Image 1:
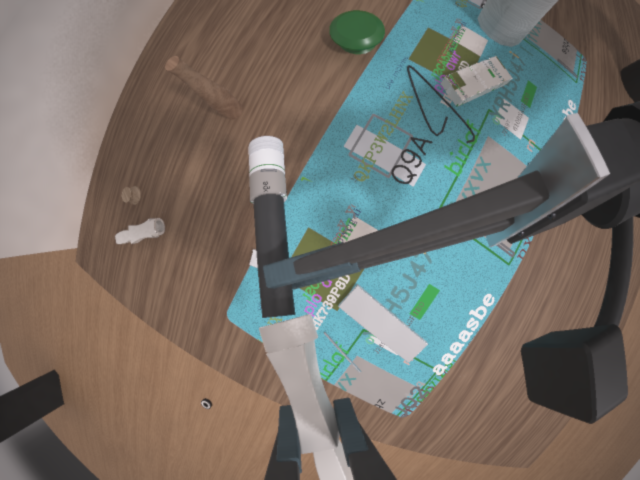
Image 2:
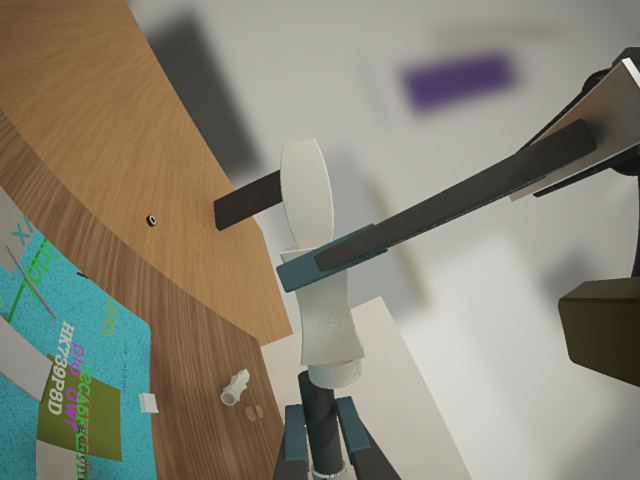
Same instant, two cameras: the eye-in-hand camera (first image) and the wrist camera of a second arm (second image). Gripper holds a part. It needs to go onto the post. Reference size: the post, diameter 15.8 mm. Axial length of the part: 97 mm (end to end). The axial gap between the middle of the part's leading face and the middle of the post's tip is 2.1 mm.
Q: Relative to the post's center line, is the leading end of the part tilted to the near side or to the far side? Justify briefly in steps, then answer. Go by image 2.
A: If it were straight, the part would be seen about 66° from end-on
It's seen about 57° from end-on
Its tail end leans 66 - 57 = 9° to the near side, so its leading end points to the far side
=> Far side
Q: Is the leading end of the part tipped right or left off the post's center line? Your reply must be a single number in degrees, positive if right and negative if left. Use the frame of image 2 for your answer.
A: 2
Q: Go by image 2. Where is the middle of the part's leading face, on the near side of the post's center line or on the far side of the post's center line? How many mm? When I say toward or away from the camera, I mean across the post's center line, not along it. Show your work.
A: Image 2: leading end at (336, 373), post at (314, 374)
Image 1: leading end at (284, 320), post at (278, 316)
Let g be the gap along the axis, d the offset away from image 2's camera, and s the offset to the right in image 2
s ≈ 9.6 mm
In image 2 it looks -0.9 mm out along the axis: 0.92 g + 0.4 d - 0.02 s = -0.9
In image 1 it looks 2.3 mm across the axis (right is positive): -0.92 d - 0.39 s = 2.3
Solving: g = 2.1 mm, d = -6.6 mm
=> 6.6 mm to the near side
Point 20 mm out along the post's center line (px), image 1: (284, 357)
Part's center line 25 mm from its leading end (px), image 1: (301, 375)
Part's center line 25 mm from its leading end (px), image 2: (327, 323)
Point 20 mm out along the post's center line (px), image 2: (309, 334)
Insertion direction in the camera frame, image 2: [0.12, 0.99, -0.07]
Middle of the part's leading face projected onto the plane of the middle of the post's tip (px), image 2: (336, 377)
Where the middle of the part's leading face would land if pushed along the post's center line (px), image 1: (284, 316)
